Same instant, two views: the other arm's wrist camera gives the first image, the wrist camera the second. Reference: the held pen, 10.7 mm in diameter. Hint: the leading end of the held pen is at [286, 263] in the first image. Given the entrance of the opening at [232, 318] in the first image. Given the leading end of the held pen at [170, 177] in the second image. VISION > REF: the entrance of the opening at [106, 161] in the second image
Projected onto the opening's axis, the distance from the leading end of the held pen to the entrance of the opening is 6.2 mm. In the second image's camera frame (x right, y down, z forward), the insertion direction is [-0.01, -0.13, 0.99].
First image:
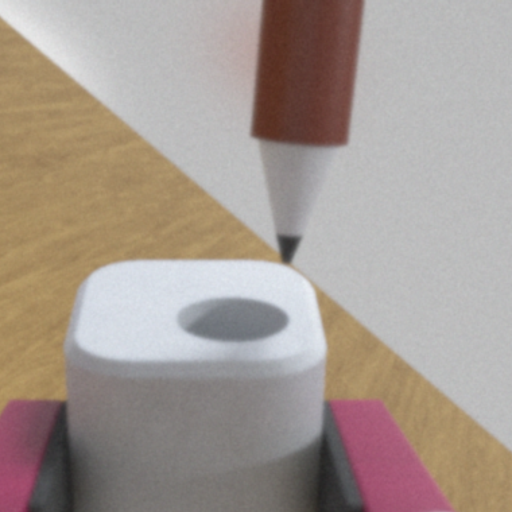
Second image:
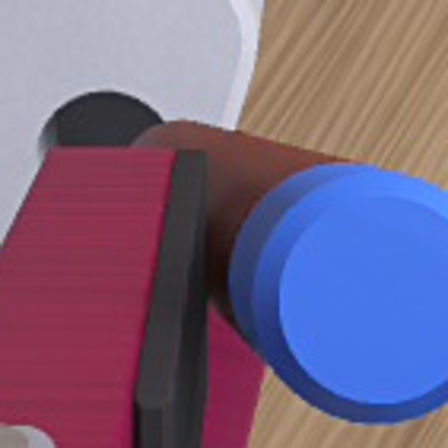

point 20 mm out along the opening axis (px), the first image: [235, 145]
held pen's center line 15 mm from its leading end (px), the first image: [300, 127]
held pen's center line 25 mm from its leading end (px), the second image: [192, 189]
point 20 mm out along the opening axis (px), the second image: [89, 197]
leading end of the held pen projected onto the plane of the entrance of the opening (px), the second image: [173, 166]
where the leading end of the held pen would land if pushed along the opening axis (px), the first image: [284, 314]
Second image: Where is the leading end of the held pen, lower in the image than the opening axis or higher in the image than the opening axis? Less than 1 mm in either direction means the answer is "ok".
ok
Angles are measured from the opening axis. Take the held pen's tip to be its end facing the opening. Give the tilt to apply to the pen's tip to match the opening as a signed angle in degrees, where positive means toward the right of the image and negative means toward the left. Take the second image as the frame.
+7°
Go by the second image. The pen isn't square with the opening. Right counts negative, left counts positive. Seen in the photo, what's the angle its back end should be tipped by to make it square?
7°
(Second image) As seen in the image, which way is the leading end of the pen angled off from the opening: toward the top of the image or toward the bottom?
bottom
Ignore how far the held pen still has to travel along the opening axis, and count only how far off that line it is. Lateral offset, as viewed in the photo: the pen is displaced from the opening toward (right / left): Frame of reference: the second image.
Right
